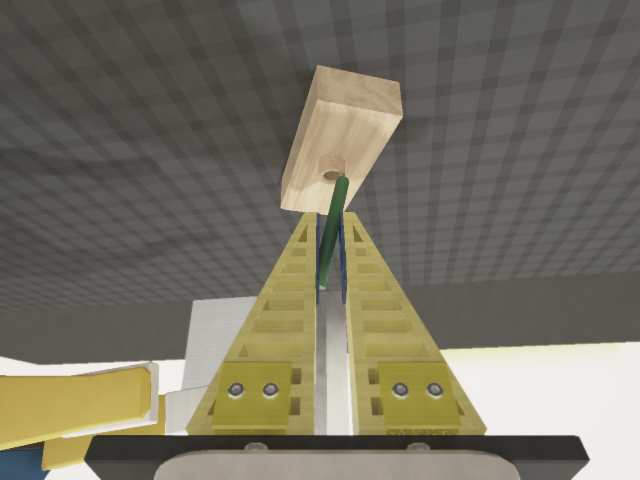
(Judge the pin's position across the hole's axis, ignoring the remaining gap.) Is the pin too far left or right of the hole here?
right

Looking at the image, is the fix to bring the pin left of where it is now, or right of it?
The fix is to bring it left.

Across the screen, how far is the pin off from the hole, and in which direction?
4.9 mm to the right

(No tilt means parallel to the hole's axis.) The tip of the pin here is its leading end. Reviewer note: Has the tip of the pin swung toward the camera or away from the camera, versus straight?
The tip has swung 3° toward the camera.

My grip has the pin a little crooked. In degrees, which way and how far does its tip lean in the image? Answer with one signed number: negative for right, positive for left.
-13°

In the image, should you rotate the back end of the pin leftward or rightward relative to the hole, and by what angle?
Rightward, 13°
